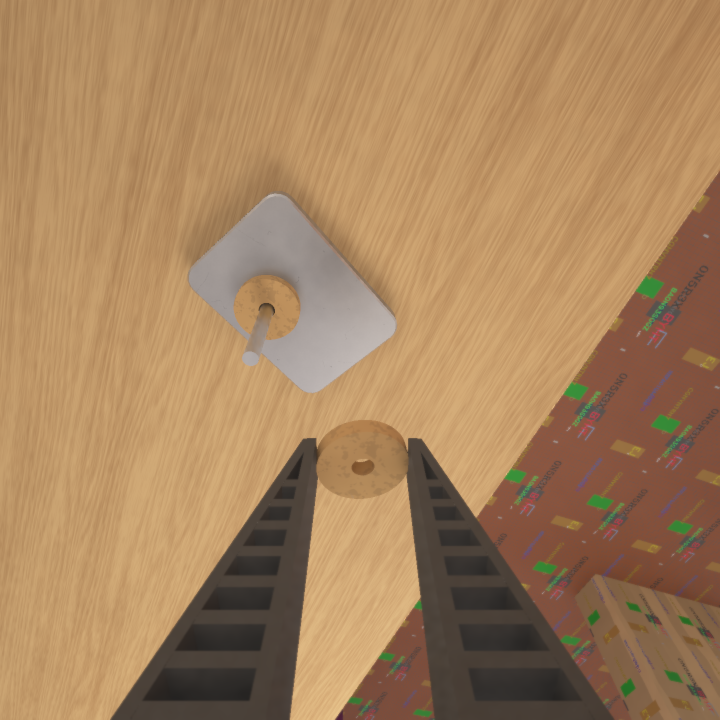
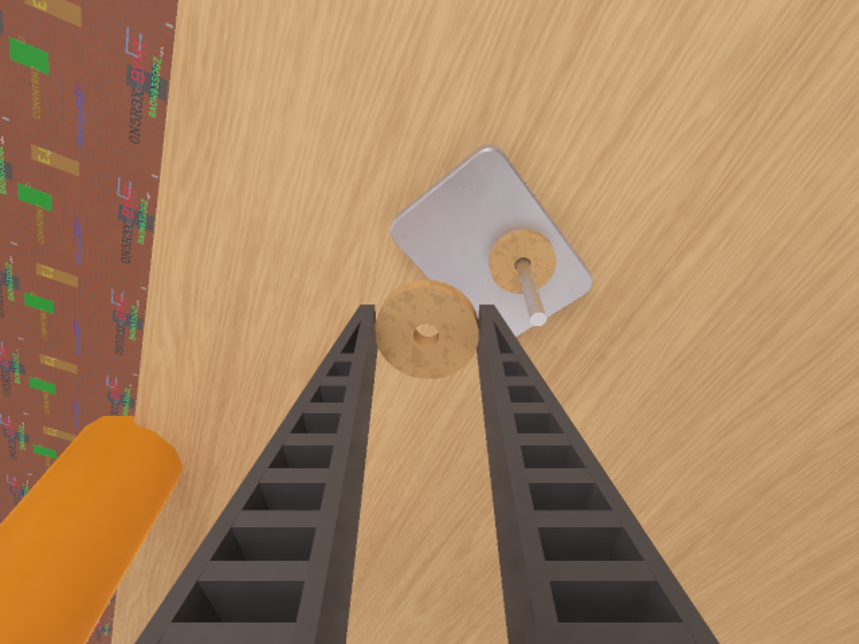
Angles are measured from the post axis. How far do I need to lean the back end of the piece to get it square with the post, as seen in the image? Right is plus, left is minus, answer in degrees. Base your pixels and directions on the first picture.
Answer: -3°
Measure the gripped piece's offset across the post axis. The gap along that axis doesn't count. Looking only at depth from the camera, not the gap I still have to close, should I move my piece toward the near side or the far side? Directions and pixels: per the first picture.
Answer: Toward the near side.
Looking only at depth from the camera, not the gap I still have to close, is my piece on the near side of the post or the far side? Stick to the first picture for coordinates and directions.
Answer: It's on the far side.
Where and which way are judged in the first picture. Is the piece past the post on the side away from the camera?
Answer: Yes
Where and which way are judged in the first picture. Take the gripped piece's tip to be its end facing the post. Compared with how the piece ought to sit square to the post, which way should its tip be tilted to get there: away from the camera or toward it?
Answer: Away from the camera
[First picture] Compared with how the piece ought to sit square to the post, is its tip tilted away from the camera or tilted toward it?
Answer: Toward it
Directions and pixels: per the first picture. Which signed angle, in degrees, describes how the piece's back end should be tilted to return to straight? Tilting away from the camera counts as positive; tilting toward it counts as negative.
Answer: -5°
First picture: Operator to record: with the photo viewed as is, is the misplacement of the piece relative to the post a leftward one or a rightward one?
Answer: Rightward
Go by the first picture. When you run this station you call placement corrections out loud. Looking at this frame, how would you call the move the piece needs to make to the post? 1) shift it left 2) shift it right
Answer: 1
